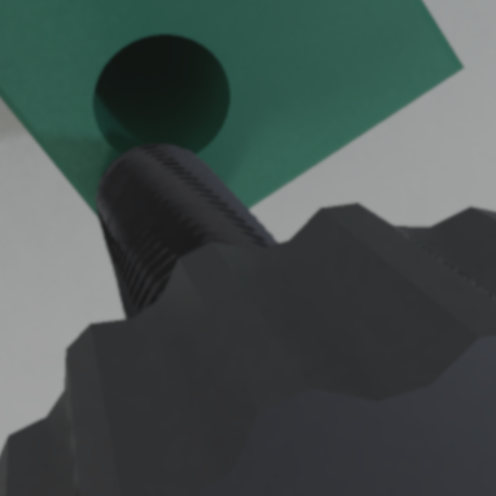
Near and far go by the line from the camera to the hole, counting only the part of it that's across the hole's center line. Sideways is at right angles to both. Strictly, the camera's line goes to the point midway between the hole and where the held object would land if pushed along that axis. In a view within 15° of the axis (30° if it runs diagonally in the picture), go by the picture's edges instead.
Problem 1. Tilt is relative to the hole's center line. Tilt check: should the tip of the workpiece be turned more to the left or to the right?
right

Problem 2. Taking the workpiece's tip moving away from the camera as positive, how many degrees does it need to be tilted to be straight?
-10°

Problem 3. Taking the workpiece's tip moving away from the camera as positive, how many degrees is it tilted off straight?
10°

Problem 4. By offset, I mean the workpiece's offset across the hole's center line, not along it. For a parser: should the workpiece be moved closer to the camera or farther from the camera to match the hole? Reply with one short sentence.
It should be moved closer to the camera.

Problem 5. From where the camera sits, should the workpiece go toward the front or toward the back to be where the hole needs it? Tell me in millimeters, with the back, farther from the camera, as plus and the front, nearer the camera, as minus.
-15.2 mm

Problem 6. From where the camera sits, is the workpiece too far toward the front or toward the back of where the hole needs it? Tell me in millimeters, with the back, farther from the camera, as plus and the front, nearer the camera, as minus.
+15.2 mm

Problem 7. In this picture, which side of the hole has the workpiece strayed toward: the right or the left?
It has strayed toward the left.
